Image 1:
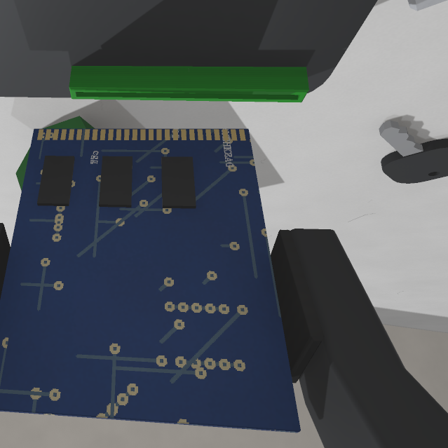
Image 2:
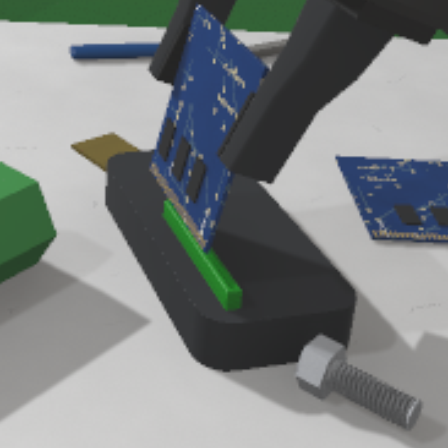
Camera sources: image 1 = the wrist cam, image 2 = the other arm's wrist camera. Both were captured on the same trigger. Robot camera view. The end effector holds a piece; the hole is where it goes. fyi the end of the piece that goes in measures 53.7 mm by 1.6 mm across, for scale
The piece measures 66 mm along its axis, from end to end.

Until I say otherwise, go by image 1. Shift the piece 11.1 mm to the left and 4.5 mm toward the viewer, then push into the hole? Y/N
No. That move goes the wrong way. Tilt the piece's tail end 2° to the left and 11° away from the viewer, pivoting on its leading end. Move the piece 11.1 mm to the right and 4.5 mm toward the viewer. Then slide it straight in.
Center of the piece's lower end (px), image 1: (138, 130)
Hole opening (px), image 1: (184, 95)
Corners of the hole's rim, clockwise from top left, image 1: (76, 91), (298, 94), (296, 99), (77, 96)
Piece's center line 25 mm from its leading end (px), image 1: (136, 213)
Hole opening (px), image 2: (200, 241)
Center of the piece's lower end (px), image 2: (176, 208)
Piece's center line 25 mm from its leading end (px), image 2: (196, 145)
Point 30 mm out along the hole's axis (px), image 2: (207, 164)
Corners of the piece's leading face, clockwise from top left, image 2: (149, 170), (153, 170), (207, 252), (203, 251)
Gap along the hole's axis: 7.2 mm
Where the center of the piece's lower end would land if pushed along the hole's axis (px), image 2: (175, 226)
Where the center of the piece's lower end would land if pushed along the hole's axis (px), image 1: (139, 106)
